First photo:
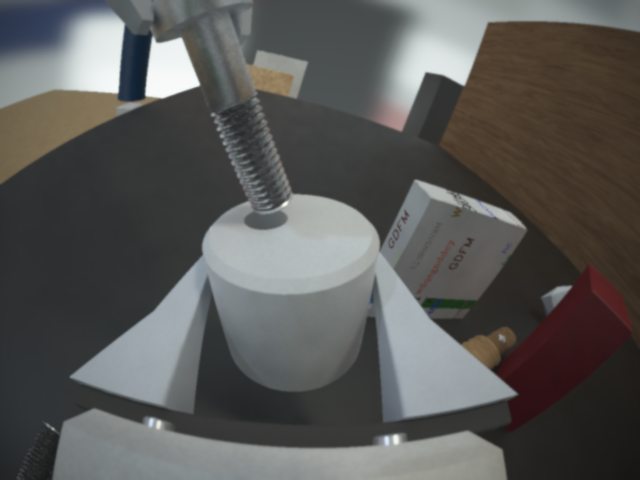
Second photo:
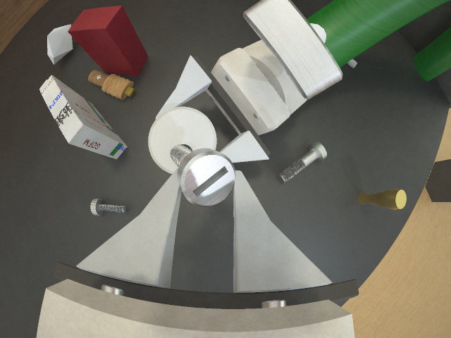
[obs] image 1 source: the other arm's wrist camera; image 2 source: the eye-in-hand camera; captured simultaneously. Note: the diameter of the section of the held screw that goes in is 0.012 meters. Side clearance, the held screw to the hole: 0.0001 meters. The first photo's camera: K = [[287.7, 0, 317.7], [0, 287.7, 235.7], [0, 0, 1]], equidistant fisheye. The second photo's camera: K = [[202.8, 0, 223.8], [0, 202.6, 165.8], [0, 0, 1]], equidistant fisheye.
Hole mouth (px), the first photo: [265, 218]
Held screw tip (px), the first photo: [272, 202]
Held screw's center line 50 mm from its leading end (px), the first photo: [203, 22]
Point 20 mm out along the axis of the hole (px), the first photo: [261, 147]
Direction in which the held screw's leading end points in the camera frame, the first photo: [0.25, 0.75, 0.62]
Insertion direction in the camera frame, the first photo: [-0.03, 0.85, 0.52]
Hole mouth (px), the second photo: [183, 153]
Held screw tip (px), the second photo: [178, 153]
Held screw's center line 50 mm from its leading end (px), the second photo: [203, 175]
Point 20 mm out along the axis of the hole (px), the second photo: [181, 155]
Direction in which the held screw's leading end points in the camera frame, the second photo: [-0.41, -0.24, 0.88]
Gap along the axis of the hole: 4 mm
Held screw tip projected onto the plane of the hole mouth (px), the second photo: [179, 153]
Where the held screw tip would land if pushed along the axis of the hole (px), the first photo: [273, 215]
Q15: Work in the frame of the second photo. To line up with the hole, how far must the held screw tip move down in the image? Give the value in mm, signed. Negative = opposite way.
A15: 0
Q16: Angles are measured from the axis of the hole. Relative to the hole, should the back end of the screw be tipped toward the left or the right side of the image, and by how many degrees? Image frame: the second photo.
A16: Toward the left side, 16.0 degrees
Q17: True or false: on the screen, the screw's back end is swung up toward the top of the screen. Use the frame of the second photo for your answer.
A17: False
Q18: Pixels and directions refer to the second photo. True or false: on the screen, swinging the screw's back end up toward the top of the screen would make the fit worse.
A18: False
